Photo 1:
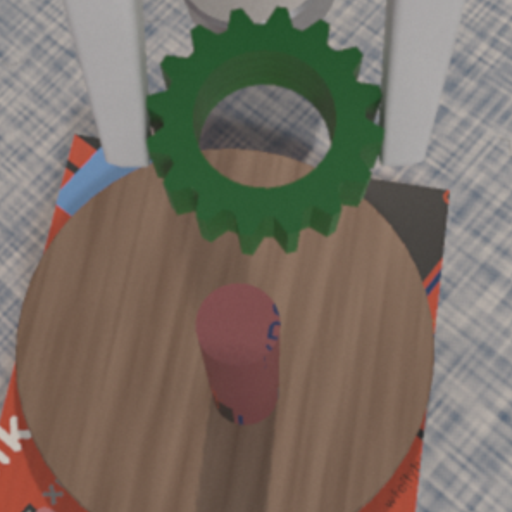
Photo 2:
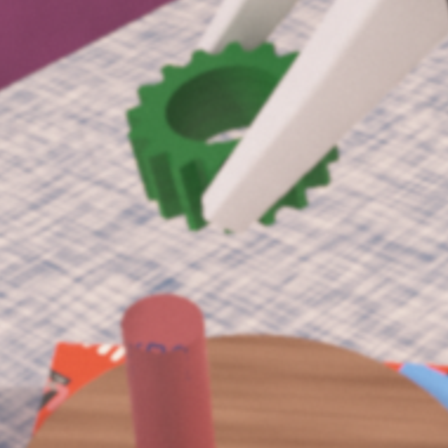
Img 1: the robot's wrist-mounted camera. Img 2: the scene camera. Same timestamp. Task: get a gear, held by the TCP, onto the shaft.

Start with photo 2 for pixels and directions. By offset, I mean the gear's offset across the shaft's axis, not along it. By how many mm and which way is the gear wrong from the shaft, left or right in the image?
13.7 mm right
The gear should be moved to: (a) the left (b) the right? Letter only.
a
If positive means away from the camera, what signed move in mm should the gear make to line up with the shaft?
+4.6 mm
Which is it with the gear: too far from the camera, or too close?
Too close to the camera, 4.6 mm.
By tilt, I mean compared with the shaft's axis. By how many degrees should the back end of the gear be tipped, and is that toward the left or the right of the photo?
8.6°, toward the right.
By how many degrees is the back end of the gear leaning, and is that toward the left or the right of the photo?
8.6°, toward the left.
